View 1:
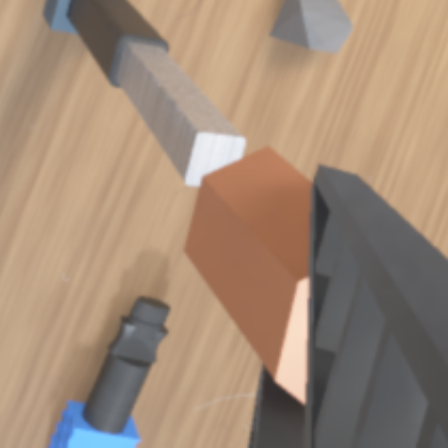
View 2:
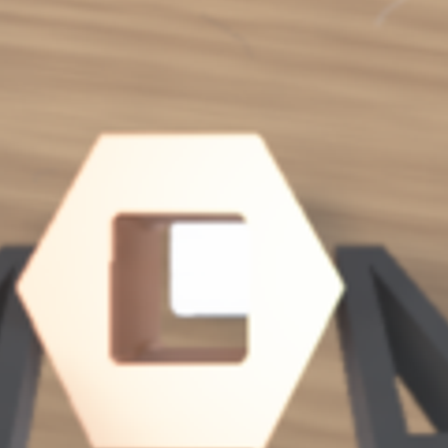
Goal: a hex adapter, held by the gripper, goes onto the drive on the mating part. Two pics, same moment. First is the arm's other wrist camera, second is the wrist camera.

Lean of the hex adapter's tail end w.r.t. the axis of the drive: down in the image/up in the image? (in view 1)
Up

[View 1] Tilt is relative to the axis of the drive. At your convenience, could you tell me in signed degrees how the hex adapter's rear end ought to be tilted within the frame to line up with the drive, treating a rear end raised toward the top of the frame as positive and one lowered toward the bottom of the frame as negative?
-2°

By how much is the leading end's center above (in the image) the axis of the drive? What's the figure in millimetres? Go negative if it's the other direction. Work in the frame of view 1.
0.4

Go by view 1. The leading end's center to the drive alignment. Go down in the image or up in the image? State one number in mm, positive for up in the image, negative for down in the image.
-0.4

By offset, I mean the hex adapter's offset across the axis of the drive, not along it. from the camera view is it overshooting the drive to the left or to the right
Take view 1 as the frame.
to the left

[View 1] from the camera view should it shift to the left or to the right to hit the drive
to the right

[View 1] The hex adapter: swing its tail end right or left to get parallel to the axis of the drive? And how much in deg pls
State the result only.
2° left

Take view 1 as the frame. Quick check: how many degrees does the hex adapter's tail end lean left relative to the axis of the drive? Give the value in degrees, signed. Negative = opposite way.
-2
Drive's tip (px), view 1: (215, 161)
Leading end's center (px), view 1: (250, 217)
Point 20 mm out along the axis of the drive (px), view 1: (253, 209)
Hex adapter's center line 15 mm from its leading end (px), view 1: (289, 259)
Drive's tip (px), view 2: (219, 261)
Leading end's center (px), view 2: (214, 285)
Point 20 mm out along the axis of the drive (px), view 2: (215, 264)
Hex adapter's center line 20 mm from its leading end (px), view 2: (196, 286)
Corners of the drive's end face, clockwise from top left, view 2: (173, 211), (264, 210), (267, 312), (173, 312)
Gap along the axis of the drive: 23.0 mm
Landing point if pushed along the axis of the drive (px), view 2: (220, 279)
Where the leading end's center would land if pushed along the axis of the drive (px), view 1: (206, 160)
